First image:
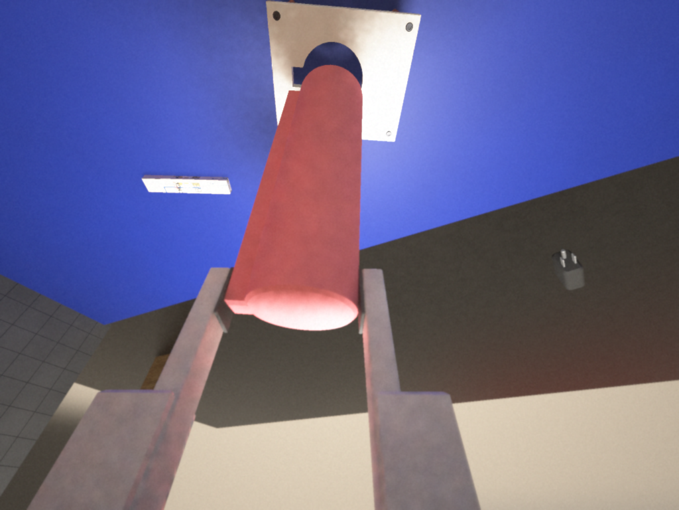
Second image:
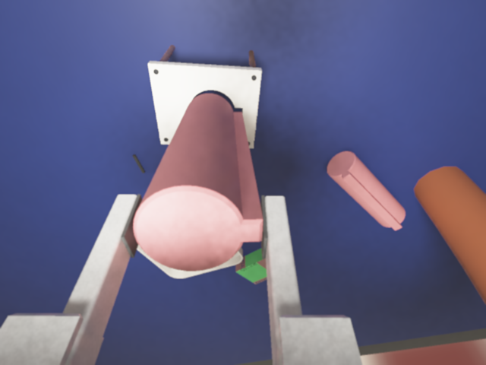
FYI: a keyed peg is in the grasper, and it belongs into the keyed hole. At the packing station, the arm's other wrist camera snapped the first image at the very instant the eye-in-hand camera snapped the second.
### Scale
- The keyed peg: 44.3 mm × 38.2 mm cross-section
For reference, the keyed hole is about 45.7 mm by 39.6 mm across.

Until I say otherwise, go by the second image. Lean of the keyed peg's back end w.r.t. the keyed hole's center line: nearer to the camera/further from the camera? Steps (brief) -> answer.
If it were straight, the keyed peg would be seen about 28° from end-on
It's seen about 17° from end-on
Its back end leans 28 - 17 = 11° nearer to the camera, so its tip points further from the camera
Answer: Nearer

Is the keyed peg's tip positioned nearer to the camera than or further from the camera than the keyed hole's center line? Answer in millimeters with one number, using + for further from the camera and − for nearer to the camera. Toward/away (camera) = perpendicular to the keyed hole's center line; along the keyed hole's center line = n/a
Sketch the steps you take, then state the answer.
The second image: tip at (210, 118), keyed hole at (212, 112)
The first image: tip at (331, 99), keyed hole at (332, 80)
Let g be the gap along the axis, d the offset away from the second image's camera, and s the offset to the right in the second image
s ≈ -1.2 mm
In the second image it looks 4.7 mm out along the axis: 0.45 g + 0.89 d = 4.7
In the first image it looks 9.8 mm out along the axis: 0.24 g - 0.97 d - 0.09 s = 9.8
Solving: g = 20.3 mm, d = -5.0 mm
Answer: -5.0

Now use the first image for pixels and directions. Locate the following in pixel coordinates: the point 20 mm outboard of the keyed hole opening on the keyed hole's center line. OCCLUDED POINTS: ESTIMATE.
(331, 89)

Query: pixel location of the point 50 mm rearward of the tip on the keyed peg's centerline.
(324, 151)

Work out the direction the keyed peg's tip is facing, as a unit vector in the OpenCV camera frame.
[0.06, -0.84, 0.54]

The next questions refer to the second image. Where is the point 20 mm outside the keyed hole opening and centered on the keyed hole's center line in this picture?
(210, 123)

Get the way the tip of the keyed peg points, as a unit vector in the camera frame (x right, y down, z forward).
[-0.06, -0.50, 0.86]

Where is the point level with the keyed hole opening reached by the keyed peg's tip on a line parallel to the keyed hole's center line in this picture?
(212, 106)

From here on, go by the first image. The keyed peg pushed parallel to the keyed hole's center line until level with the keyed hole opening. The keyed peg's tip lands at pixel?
(332, 89)
